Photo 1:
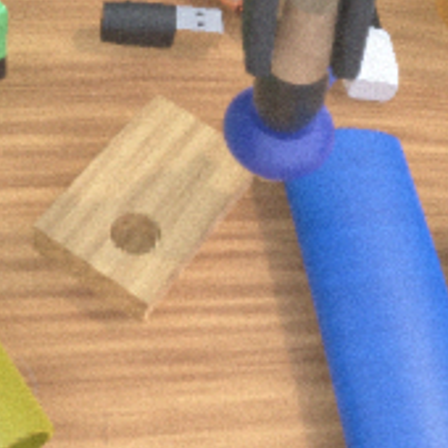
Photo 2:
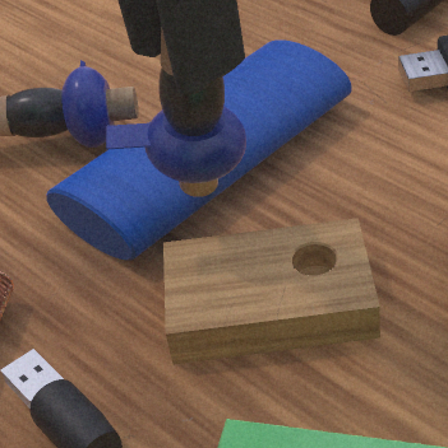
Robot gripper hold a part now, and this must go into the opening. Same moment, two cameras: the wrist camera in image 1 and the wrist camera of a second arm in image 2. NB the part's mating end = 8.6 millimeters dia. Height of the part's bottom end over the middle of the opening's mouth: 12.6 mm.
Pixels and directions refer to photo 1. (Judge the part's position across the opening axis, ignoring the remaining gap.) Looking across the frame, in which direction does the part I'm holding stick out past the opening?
To the right.
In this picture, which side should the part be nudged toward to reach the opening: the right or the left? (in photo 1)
It should be nudged toward the left.
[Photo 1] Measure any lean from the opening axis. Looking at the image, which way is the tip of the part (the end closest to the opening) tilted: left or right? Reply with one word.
right
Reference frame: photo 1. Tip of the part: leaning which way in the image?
Right
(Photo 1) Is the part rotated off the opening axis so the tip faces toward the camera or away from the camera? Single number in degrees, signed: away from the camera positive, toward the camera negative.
3
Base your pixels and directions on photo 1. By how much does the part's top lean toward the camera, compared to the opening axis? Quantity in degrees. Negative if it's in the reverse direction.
3
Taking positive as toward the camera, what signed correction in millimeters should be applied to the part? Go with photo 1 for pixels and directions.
+18 mm
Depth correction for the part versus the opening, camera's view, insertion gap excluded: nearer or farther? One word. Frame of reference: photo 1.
nearer
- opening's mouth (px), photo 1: (134, 232)
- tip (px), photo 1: (269, 166)
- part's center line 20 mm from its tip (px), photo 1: (285, 106)
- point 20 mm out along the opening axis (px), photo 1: (148, 178)
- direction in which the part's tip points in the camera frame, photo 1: [-0.04, 0.37, 0.93]
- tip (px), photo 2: (198, 183)
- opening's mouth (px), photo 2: (314, 258)
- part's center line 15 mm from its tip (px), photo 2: (195, 132)
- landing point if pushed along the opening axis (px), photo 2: (206, 225)
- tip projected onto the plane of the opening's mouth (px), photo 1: (253, 198)
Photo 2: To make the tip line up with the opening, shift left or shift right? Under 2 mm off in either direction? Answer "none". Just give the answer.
right
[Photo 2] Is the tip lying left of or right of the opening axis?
left
